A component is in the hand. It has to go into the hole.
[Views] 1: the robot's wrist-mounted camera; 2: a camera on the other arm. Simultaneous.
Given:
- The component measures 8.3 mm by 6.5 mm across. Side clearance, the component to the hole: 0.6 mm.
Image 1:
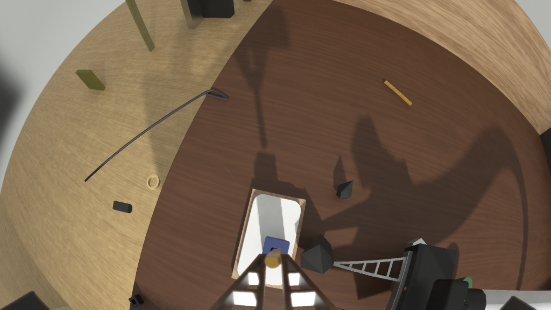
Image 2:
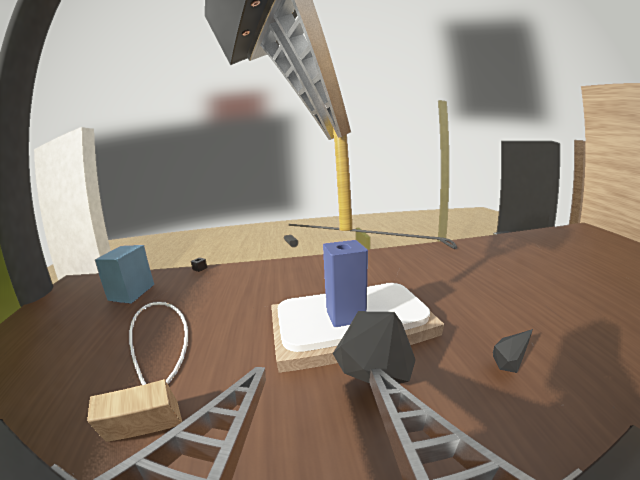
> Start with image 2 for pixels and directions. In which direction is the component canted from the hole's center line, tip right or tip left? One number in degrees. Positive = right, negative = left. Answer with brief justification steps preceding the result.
Tip at (346, 229)
50 mm back along its center line: (341, 146)
If it were straight, that would be at (343, 145)
The difference has a component of 1.7 px left
At about 1.72 px/mm, that's 1.7 / 1.72 = 1.0 mm
Its back end leans asin(1.0 / 50) = 1° that way, so its tip points right
=> 1
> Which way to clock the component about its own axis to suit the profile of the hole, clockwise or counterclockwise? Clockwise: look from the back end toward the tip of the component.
clockwise
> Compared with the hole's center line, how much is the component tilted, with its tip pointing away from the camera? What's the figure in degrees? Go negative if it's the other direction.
-5
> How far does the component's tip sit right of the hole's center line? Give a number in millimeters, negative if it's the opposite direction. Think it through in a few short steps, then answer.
Tip at (346, 229), hole at (344, 246)
Gap along the axis ≈ 11.1 mm
Pushed straight in, it lands at (347, 247)
Its miss has a component of 2.5 px right
Scale that way ≈ 1.61 px/mm
Offset = 2.5 / 1.61 = 1.6 mm
=> 1.6
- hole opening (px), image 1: (275, 251)
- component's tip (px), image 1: (277, 251)
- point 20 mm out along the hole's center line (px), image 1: (276, 253)
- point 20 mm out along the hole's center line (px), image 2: (343, 215)
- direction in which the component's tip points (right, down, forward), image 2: [0.07, 0.97, 0.21]
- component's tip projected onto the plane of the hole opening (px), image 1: (277, 250)
